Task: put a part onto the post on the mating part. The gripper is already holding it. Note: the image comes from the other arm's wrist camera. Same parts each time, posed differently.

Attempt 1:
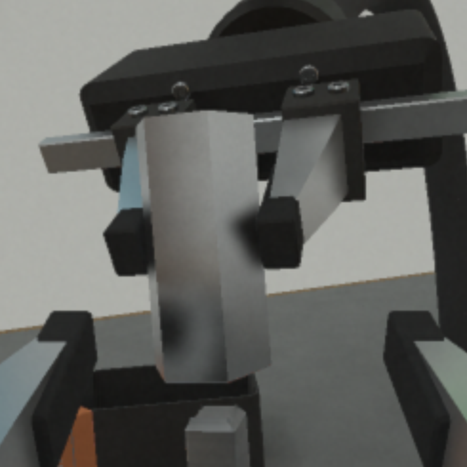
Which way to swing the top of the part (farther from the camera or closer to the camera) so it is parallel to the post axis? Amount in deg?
0°

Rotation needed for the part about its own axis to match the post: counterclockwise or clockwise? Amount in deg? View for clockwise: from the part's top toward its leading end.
0°

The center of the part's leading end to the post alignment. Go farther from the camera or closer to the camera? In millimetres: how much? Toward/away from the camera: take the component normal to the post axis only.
0.0 mm

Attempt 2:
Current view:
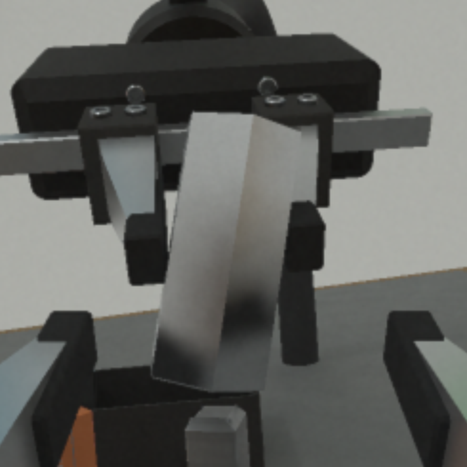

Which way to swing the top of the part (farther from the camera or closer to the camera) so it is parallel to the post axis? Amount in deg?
closer, 6°

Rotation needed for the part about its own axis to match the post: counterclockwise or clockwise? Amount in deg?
counterclockwise, 8°

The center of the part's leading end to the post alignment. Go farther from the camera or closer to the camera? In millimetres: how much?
farther, 4.2 mm

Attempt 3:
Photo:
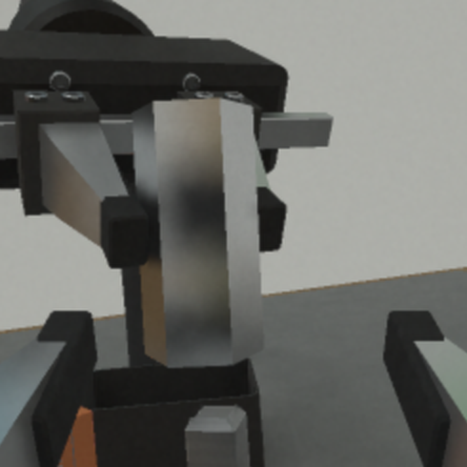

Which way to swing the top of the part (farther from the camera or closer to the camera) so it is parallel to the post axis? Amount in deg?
0°

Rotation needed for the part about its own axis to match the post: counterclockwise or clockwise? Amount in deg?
clockwise, 13°

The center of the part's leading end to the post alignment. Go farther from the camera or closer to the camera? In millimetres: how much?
closer, 1.3 mm

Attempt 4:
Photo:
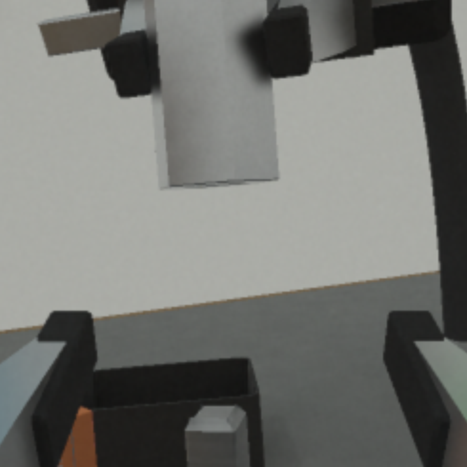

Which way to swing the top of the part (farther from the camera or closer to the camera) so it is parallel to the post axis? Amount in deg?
0°

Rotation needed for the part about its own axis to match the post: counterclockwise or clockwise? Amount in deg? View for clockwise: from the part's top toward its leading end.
0°

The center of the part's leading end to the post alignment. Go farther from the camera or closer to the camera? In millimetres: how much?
farther, 2.5 mm

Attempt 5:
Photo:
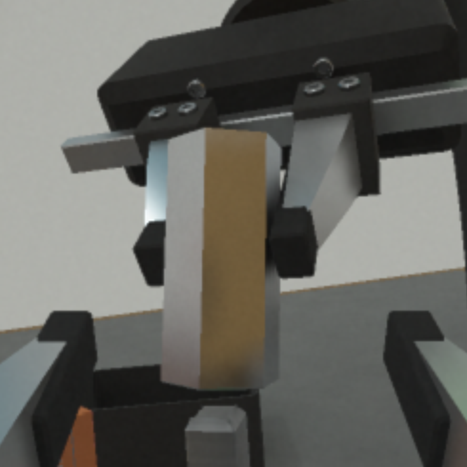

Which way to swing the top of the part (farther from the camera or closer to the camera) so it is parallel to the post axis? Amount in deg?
closer, 9°

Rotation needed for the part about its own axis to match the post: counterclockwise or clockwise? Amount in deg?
clockwise, 26°

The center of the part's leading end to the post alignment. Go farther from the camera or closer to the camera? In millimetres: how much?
closer, 0.4 mm

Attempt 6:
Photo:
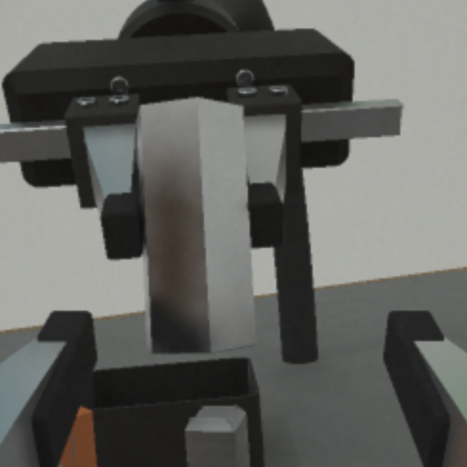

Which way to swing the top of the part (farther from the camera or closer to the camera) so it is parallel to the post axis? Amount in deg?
closer, 5°

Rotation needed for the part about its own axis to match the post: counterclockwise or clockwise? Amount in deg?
counterclockwise, 3°

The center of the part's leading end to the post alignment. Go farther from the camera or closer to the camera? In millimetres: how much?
closer, 4.4 mm

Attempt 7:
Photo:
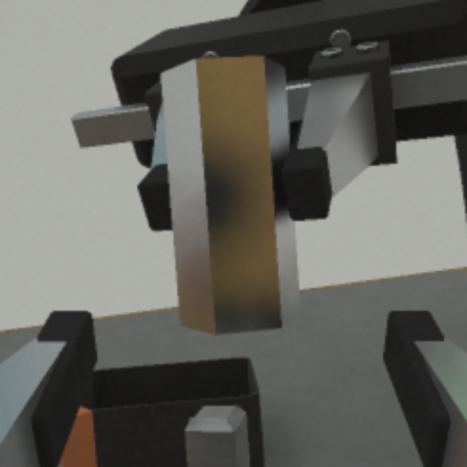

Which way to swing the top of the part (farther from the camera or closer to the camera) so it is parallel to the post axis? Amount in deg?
farther, 1°

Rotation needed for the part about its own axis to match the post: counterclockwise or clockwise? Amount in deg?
clockwise, 21°

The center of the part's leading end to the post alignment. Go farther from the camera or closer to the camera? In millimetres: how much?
farther, 0.9 mm

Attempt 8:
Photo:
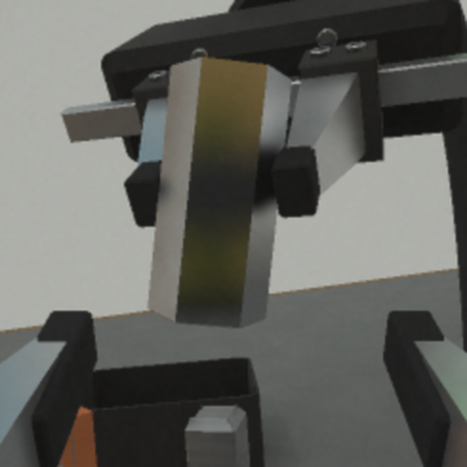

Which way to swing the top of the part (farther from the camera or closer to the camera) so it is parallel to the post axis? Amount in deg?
farther, 1°

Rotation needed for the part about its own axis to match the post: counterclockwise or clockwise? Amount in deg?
clockwise, 17°

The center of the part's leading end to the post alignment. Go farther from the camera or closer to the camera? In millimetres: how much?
closer, 2.4 mm
